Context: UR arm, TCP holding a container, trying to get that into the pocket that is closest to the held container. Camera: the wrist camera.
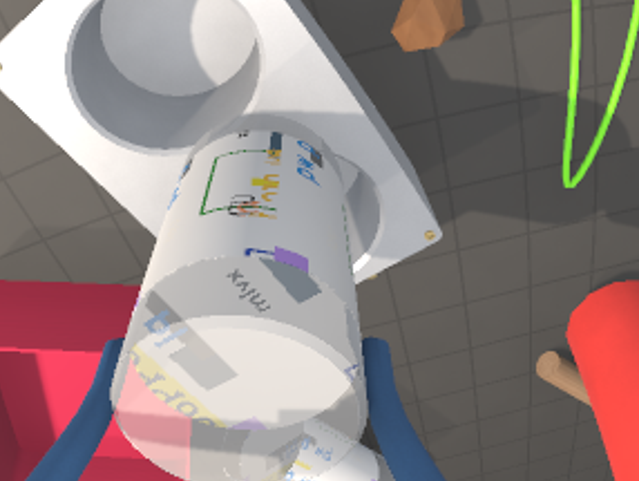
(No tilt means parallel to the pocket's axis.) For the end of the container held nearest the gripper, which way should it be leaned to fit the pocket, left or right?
right

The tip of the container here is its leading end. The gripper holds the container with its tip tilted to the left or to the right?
The tip is tilted to the right.
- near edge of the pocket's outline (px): (294, 153)

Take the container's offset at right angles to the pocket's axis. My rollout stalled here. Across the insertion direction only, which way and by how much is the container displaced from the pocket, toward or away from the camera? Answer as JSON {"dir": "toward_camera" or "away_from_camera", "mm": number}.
{"dir": "toward_camera", "mm": 24}

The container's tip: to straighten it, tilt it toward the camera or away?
Toward, by 4°.

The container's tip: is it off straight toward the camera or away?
Away, by 4°.
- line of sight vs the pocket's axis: 35°
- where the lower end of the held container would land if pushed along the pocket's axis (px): (261, 181)
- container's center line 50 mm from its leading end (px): (254, 255)
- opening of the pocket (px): (299, 225)
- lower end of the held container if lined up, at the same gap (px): (300, 230)
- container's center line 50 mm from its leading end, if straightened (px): (266, 263)
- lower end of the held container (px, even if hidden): (261, 187)
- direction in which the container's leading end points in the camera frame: [0.00, -0.69, 0.72]
